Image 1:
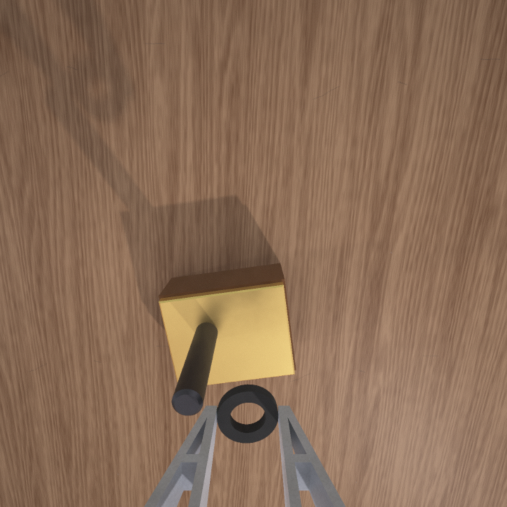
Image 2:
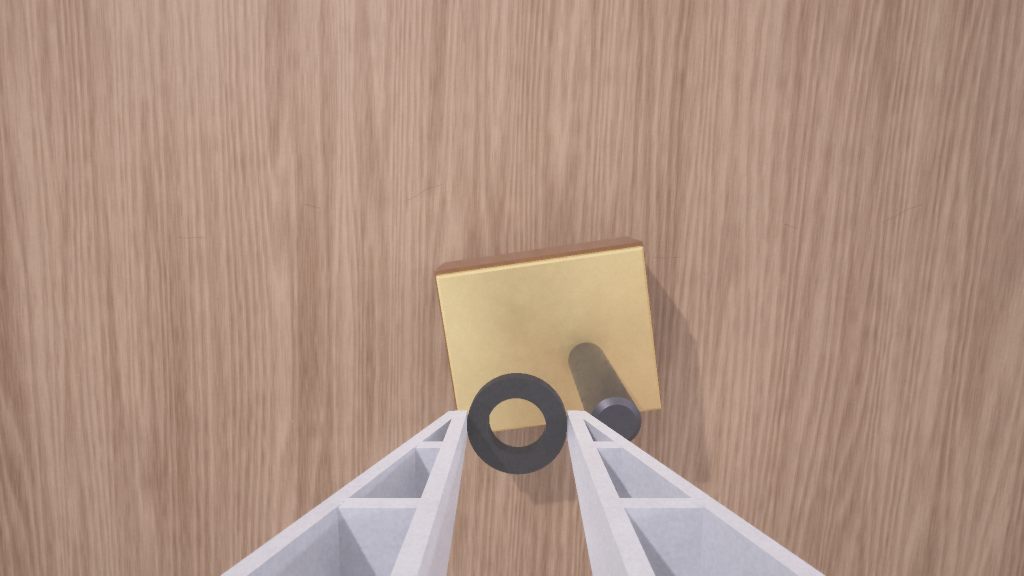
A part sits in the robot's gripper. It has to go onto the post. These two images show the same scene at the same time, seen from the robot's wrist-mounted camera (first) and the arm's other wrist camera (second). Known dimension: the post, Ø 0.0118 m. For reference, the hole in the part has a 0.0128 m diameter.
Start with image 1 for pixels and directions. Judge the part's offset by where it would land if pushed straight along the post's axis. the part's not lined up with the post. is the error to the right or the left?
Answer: to the right

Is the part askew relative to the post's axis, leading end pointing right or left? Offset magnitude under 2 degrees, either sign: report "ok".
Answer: Left

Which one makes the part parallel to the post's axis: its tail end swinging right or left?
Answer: Left

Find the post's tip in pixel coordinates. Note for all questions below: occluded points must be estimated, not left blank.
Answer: (186, 405)

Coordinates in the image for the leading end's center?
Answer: (247, 409)

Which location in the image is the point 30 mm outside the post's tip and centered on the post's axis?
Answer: (166, 478)

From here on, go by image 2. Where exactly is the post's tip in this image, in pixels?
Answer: (616, 423)

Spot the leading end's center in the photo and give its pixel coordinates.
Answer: (517, 419)

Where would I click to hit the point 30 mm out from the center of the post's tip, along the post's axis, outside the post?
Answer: (645, 485)

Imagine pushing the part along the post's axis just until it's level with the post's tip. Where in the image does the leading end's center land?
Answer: (517, 418)

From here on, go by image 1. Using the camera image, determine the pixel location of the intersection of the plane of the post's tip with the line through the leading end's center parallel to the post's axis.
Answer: (247, 408)
